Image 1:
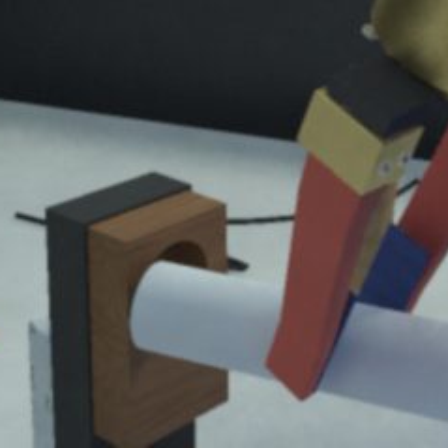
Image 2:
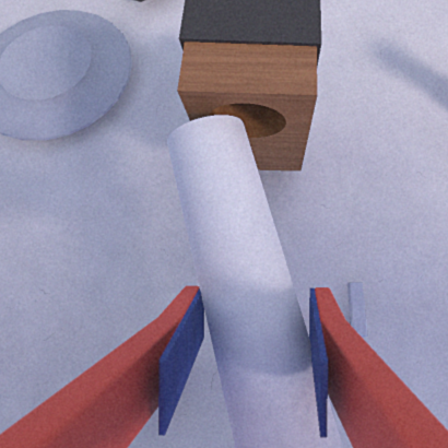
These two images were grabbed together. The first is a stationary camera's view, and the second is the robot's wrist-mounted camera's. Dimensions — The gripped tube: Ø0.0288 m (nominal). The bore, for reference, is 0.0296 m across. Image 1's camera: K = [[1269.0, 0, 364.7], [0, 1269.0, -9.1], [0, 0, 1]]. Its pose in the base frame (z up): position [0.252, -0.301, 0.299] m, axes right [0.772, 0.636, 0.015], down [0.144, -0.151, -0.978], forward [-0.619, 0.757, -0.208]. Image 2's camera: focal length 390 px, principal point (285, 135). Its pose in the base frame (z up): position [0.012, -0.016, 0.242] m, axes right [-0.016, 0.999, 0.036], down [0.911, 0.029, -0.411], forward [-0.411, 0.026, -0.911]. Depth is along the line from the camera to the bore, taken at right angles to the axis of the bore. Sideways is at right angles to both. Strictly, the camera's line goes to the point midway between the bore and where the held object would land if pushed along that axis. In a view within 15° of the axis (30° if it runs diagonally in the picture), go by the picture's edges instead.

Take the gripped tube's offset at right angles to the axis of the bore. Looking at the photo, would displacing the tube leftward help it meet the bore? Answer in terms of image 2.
No
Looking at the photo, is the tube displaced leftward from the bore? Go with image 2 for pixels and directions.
Yes
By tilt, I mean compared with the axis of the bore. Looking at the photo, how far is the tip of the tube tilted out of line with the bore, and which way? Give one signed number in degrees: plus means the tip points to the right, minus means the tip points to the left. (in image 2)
-19°
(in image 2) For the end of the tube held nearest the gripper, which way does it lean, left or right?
right
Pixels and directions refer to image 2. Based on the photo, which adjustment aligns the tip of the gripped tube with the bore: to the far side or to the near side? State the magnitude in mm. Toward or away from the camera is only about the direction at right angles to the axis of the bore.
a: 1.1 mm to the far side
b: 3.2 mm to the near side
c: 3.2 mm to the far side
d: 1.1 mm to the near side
b
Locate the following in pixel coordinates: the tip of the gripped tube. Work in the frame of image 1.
(153, 305)
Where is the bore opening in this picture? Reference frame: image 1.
(176, 282)
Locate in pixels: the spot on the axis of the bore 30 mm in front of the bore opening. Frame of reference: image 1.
(238, 308)
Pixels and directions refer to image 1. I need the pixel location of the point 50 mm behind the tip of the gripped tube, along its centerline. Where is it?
(290, 336)
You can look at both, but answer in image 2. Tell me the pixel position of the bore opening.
(247, 122)
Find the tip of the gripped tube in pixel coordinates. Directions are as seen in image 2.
(206, 134)
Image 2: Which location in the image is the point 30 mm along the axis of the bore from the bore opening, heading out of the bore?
(242, 199)
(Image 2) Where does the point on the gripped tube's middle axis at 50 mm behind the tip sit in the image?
(242, 268)
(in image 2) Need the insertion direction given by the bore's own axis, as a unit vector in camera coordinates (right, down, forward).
[0.02, -0.91, 0.41]
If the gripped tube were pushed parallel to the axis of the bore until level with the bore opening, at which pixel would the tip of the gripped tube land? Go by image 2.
(207, 122)
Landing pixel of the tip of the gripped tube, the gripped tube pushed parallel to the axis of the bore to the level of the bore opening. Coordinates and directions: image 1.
(142, 300)
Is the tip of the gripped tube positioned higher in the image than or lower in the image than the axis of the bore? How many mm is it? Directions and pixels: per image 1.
Lower, 9.7 mm
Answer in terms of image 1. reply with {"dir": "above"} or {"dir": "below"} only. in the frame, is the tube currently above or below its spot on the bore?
{"dir": "below"}
